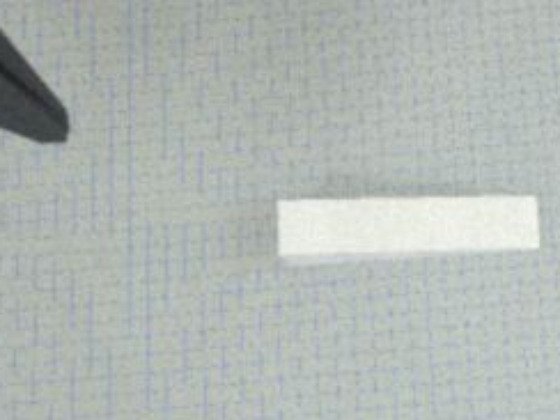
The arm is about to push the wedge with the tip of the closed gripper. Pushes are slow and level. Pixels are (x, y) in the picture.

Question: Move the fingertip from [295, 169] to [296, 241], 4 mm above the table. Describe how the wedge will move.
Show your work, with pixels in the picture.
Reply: In the picture, it goes mostly down.
The center of mass is at [381, 229].
The push's line passes left of the center of mass.
Pushing down, left of the center of mass, turns it counterclockwise.
Answer: It slides, and turns counterclockwise by about 20° (seen from above).
